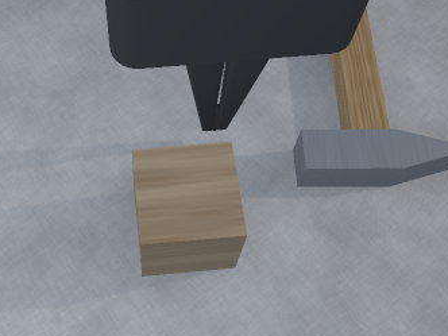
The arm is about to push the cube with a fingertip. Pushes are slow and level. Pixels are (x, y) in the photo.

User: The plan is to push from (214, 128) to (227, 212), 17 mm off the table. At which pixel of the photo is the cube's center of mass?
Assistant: (185, 210)

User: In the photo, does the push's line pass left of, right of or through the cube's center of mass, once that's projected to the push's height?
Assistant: Right of it

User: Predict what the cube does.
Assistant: It slides, and turns clockwise by about 25° (seen from above).
